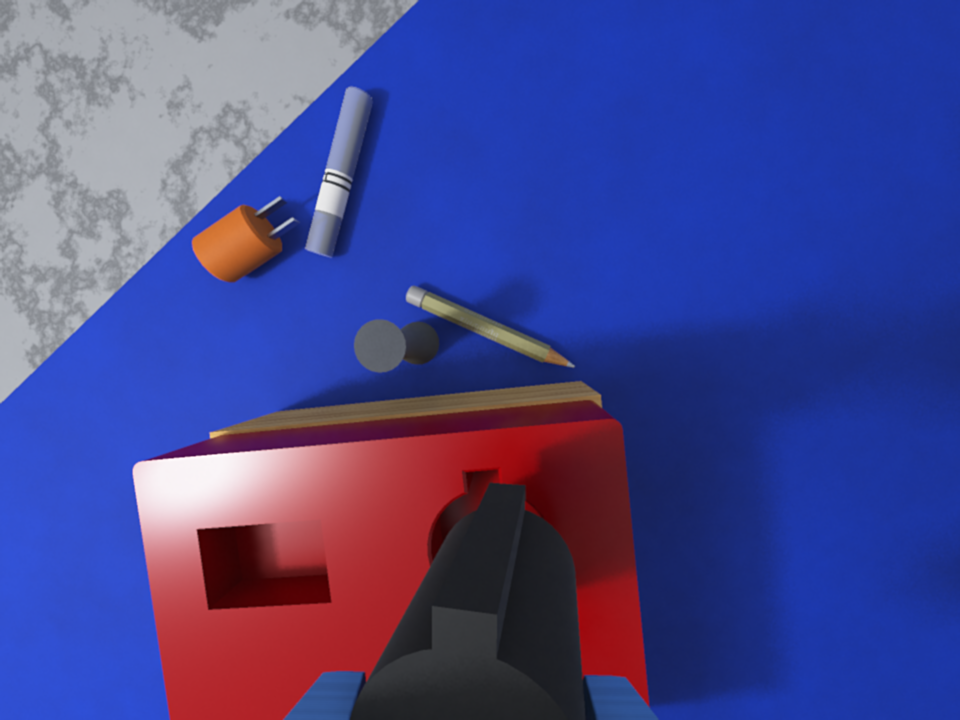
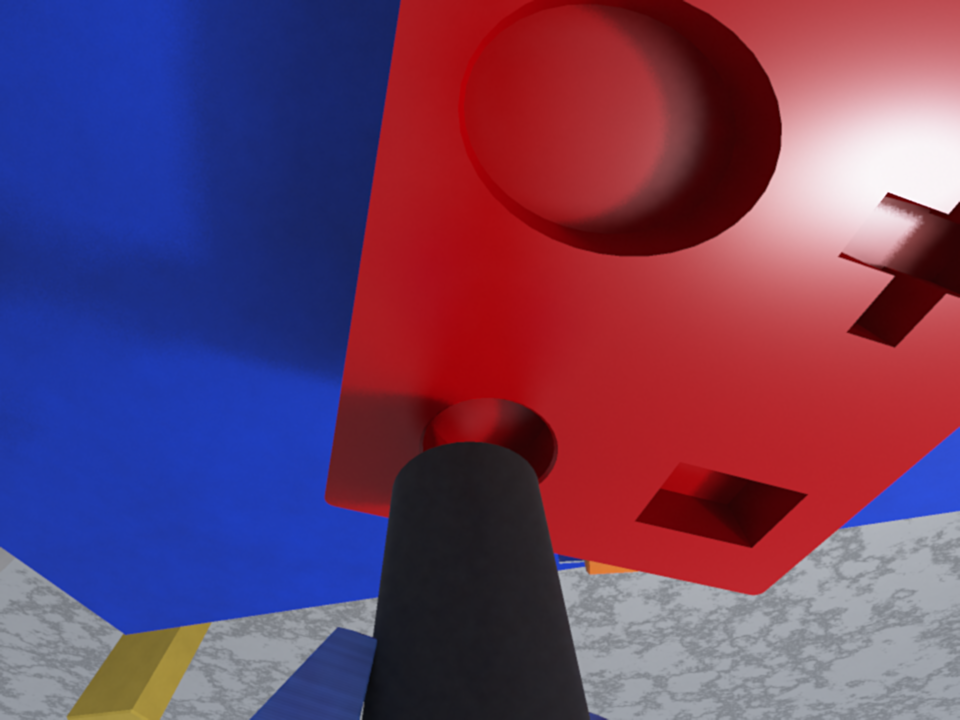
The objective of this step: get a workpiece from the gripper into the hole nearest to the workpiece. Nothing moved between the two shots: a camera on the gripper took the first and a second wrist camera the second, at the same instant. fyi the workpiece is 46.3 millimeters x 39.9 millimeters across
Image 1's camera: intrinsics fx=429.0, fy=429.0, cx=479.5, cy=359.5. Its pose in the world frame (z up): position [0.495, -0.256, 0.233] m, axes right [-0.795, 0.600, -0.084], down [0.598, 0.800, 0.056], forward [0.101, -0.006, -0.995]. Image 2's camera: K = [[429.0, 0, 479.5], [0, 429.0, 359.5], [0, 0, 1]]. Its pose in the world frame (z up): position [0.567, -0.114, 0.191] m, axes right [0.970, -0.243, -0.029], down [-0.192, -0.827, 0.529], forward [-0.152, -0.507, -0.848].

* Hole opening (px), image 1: (490, 550)
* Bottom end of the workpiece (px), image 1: (505, 572)
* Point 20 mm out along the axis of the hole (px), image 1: (486, 585)
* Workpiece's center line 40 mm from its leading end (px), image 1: (481, 681)
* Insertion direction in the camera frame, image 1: [0.08, -0.06, 0.99]
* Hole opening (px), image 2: (488, 452)
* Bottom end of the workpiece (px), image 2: (466, 494)
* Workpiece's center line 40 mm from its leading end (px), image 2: (473, 660)
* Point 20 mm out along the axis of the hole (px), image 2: (487, 506)
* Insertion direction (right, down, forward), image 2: [0.03, -0.53, 0.85]
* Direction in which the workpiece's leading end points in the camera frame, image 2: [-0.06, -0.56, 0.83]
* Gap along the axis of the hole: 16.3 mm
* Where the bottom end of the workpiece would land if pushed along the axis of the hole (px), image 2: (469, 451)
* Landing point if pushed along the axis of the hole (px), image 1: (506, 545)

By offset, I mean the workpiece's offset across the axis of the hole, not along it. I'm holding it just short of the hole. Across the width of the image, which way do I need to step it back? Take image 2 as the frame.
To the right.

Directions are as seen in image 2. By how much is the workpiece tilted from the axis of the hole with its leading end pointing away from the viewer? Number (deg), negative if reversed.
-2

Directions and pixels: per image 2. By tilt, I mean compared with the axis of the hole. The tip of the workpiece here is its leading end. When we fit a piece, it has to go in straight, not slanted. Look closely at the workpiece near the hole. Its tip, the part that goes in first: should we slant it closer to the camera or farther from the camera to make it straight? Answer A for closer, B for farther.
B

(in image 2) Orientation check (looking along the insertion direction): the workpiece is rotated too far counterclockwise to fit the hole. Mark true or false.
False

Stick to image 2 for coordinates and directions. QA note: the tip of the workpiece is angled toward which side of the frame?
Left
